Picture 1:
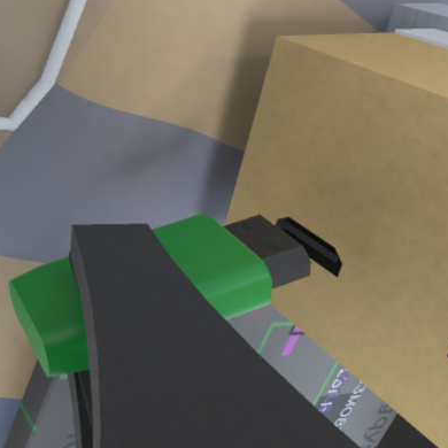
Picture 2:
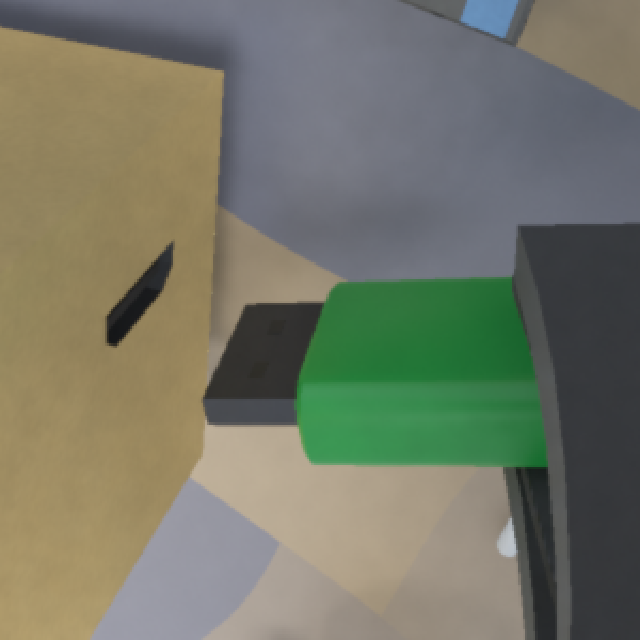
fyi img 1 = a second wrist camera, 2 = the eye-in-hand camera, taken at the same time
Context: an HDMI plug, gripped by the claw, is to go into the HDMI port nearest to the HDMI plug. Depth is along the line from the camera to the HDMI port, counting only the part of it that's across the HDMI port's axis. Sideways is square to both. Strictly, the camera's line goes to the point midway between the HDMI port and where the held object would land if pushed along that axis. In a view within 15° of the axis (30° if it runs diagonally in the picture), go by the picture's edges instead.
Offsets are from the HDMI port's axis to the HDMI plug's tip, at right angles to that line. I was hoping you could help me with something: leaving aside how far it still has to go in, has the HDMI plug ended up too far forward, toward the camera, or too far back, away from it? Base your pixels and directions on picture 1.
forward
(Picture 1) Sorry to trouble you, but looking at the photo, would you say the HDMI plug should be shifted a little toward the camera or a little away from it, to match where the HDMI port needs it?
away
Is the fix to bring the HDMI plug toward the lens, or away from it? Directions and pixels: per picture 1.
Away from the lens, 4.1 mm.
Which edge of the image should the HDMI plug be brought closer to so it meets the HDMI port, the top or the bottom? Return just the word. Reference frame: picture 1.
bottom
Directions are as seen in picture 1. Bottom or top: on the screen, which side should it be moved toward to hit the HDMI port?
bottom
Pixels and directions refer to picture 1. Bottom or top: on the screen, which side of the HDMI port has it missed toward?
top
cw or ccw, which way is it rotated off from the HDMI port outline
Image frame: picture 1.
ccw
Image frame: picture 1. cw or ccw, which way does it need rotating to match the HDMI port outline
cw
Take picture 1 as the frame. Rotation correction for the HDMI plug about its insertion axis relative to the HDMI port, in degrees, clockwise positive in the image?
+3
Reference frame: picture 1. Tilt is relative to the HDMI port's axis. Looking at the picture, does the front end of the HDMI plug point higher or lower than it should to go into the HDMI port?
higher
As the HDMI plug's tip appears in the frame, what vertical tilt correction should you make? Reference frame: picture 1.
Tip tilted down
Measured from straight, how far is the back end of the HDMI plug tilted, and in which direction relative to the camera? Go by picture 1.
13°, away from the camera
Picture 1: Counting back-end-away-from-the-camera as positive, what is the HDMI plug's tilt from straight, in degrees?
13 degrees
